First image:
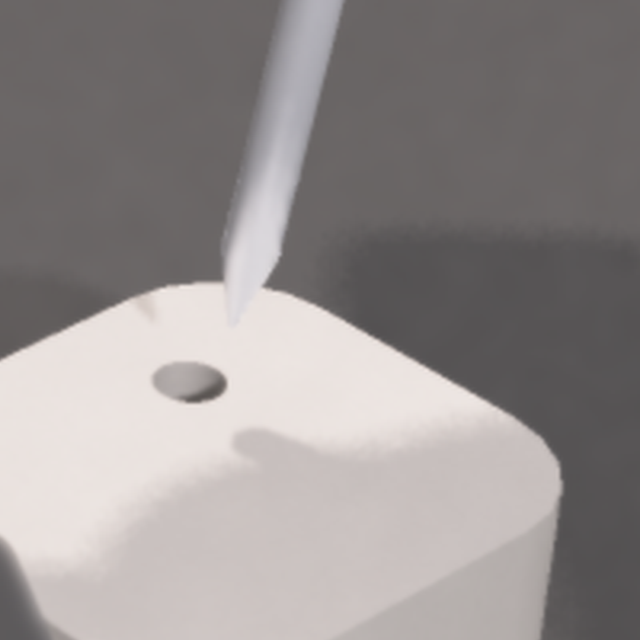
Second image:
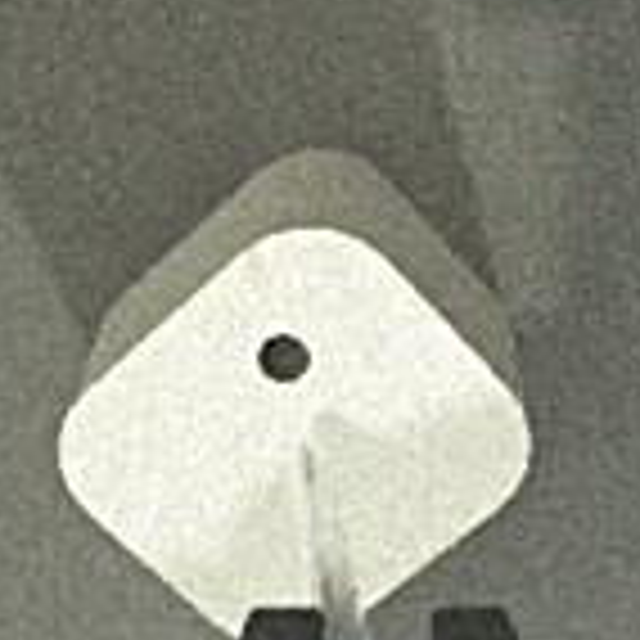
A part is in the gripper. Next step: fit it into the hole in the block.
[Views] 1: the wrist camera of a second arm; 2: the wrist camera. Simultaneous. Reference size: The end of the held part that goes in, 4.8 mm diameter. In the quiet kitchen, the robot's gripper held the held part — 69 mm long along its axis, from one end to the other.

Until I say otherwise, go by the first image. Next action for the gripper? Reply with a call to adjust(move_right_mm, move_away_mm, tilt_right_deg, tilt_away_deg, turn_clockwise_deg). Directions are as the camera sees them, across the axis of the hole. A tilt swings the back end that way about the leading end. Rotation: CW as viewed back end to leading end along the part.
adjust(-3.1, 6.0, -8, -1, 0)
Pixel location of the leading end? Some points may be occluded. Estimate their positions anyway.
[231, 325]
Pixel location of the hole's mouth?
[189, 381]
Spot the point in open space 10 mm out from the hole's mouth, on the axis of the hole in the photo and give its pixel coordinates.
[197, 284]
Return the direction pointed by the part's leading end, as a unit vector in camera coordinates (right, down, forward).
[-0.11, 0.82, 0.56]
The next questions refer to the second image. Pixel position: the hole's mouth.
[284, 358]
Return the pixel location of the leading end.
[302, 443]
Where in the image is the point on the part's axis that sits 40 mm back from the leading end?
[341, 630]
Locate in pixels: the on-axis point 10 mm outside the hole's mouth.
[279, 394]
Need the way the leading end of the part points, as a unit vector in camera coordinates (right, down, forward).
[-0.13, -0.50, 0.86]
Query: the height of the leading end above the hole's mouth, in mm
10 mm
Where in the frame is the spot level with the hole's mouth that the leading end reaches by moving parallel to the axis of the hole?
[306, 406]
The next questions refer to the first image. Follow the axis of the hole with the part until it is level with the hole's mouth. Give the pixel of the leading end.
[223, 423]
